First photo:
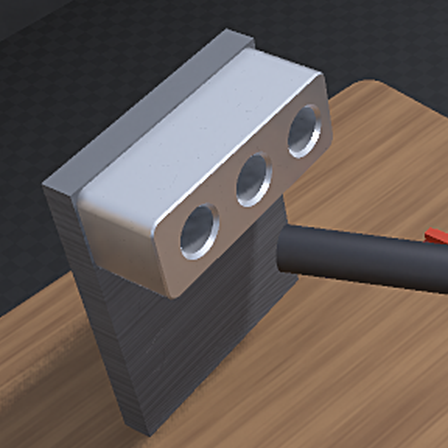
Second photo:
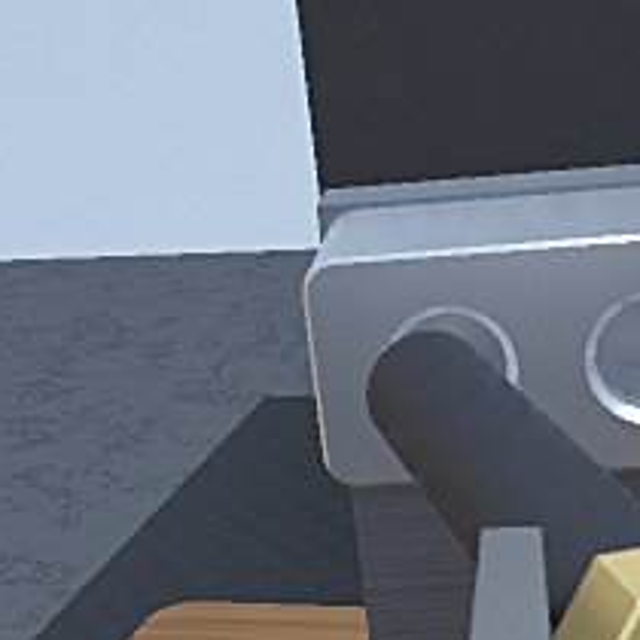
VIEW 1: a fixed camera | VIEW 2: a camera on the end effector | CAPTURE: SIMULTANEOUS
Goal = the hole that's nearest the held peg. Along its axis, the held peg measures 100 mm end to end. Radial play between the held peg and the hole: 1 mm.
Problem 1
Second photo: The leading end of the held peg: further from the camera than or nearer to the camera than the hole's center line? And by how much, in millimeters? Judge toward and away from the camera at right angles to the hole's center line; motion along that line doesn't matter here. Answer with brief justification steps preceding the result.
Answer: The second photo: tip at [427, 391], hole at [449, 372]
The first photo: tip at [284, 248], hole at [200, 231]
Let g be the gap along the axis, d the offset away from the second photo's camera, and s the offset to the right in the second photo
s ≈ -3.0 mm
In the second photo it looks 3.2 mm out along the axis: 0.31 g + 0.95 d + 0.02 s = 3.2
In the first photo it looks 31.7 mm out along the axis: 0.83 g + 0.36 d + 0.43 s = 31.7
Solving: g = 44.6 mm, d = -11.1 mm
Answer: 11.1 mm nearer

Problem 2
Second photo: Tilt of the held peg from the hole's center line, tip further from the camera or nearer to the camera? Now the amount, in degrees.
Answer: 4 deg further

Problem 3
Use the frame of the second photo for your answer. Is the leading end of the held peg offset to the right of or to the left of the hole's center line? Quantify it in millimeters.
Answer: 3.0 mm left

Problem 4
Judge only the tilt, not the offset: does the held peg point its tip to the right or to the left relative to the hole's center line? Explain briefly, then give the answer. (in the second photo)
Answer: Tip at [427, 391]
50 mm back along its center line: [536, 513]
If it were straight, that would be at [404, 529]
The difference has a component of 127.6 px to the right
At about 8.48 px/mm, that's 127.6 / 8.48 = 15.0 mm
Its back end leans asin(15.0 / 50) = 17° that way, so its tip points to the left
Answer: left

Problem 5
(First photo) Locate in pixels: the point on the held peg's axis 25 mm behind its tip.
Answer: [346, 256]

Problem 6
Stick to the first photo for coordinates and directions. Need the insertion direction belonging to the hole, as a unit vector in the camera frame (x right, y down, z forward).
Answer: [-0.85, -0.34, 0.40]

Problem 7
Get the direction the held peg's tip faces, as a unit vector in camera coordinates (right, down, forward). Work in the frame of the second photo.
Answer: [-0.26, -0.41, 0.87]

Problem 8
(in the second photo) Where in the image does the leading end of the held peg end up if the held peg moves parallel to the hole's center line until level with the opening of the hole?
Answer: [441, 308]

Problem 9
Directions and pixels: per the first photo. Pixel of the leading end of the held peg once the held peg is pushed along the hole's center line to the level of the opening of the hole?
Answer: [194, 210]

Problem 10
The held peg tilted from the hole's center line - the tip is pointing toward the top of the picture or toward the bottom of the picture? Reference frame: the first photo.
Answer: down

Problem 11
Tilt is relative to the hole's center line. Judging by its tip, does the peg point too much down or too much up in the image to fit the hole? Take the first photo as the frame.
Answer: down

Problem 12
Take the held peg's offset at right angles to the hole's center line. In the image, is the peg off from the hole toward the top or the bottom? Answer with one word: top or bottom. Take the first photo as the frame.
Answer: top

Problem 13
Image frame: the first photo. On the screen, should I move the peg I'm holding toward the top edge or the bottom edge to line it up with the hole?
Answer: bottom
